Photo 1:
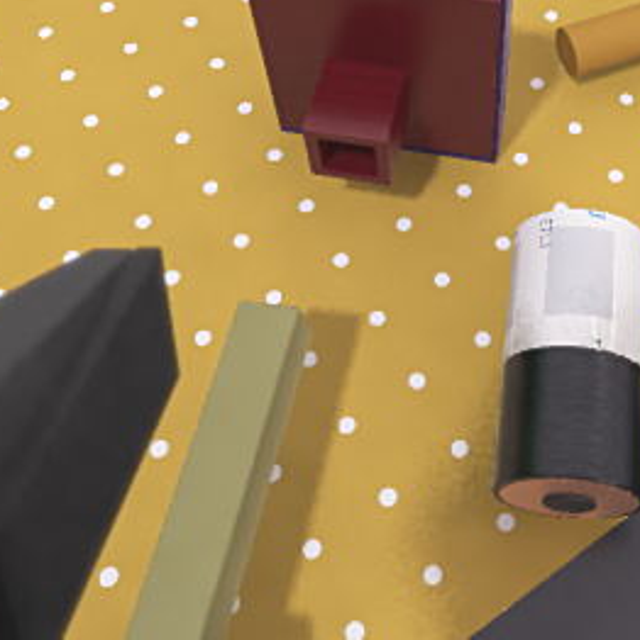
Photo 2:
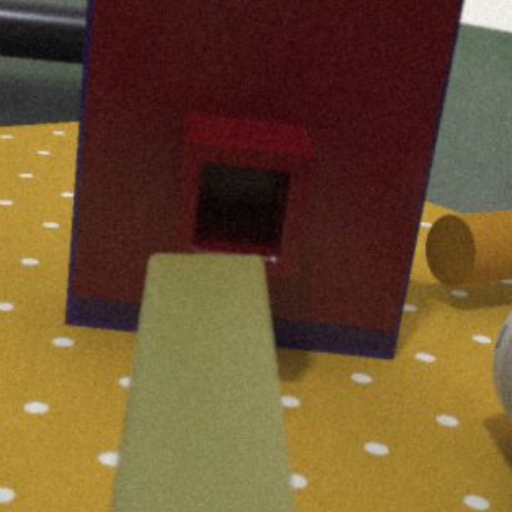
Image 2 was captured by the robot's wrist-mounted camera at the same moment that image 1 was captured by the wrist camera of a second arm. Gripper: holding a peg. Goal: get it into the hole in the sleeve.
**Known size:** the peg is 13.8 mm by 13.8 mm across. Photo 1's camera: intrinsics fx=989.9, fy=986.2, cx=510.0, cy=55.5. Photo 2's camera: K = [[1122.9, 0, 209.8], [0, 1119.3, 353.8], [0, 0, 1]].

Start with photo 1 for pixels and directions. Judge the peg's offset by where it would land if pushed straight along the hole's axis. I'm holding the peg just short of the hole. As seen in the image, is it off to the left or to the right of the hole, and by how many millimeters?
To the left, 5.0 mm
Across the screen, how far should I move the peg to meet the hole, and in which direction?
5.0 mm to the right
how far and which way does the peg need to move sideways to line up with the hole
5.0 mm right
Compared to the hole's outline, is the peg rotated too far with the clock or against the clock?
against
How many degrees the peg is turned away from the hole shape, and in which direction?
5.7° counterclockwise
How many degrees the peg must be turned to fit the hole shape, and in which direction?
5.7° clockwise
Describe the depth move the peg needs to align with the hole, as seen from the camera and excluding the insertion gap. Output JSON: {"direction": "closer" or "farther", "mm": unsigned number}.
{"direction": "closer", "mm": 1.9}
